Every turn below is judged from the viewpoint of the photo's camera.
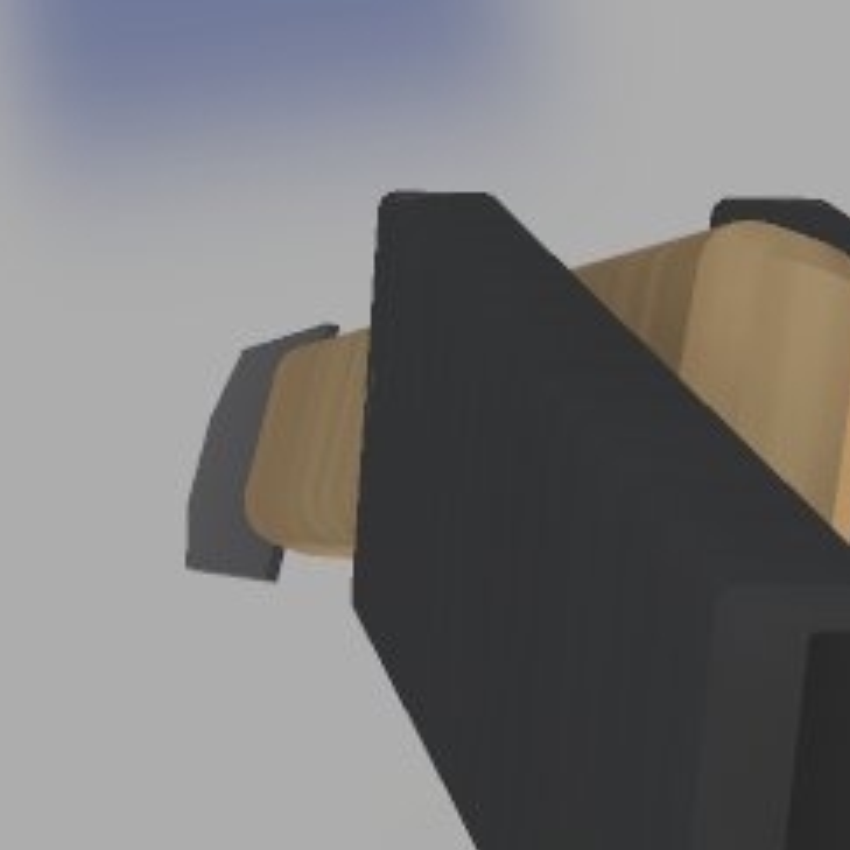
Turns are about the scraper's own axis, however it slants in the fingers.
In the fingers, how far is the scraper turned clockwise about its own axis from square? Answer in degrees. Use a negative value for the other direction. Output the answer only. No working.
+19
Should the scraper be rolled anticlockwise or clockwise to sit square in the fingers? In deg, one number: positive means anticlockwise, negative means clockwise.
+19
